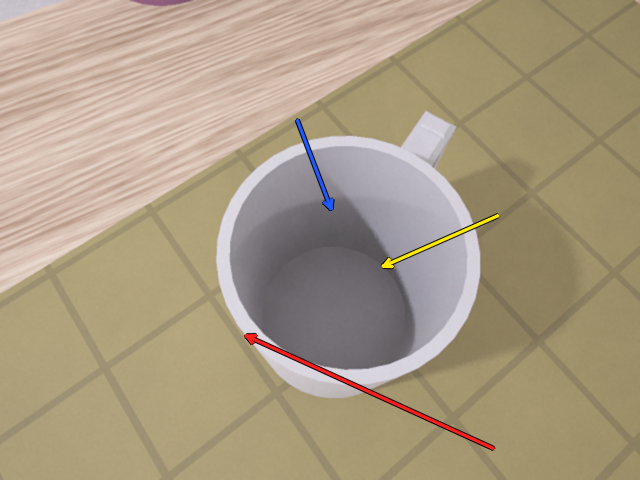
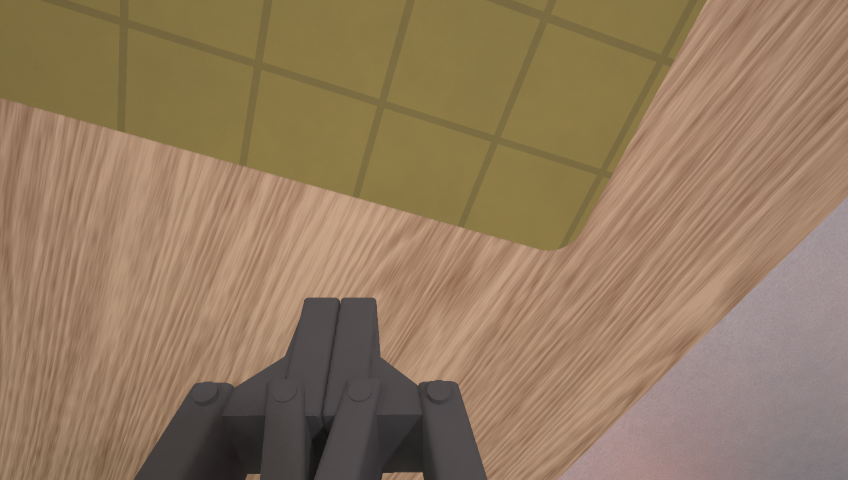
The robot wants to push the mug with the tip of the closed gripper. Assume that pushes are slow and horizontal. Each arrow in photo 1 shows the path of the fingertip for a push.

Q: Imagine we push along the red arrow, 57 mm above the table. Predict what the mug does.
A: It slides, and turns clockwise by about 65° (seen from above).
